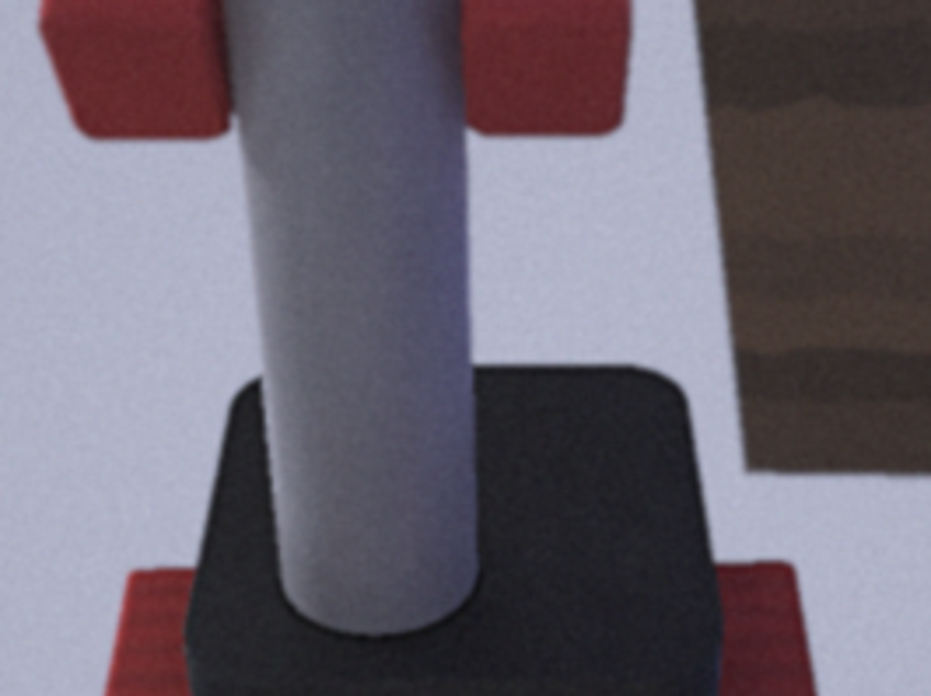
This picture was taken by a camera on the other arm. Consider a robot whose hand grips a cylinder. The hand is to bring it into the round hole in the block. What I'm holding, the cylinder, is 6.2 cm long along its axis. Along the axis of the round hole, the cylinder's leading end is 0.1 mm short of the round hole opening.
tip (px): [380, 570]
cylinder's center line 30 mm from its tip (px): [354, 154]
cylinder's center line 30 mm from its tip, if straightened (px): [354, 154]
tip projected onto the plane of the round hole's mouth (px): [380, 572]
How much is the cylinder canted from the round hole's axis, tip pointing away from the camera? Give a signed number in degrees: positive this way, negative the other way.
0
